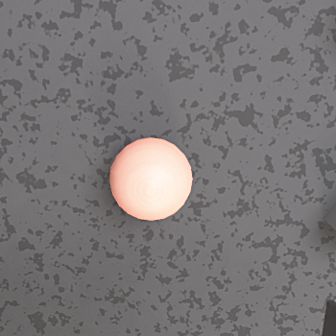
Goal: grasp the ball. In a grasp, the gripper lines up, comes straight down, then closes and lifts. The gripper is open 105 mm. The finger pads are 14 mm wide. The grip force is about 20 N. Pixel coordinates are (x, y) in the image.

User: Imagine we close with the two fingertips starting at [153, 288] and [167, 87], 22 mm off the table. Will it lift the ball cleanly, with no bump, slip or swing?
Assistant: Yes.
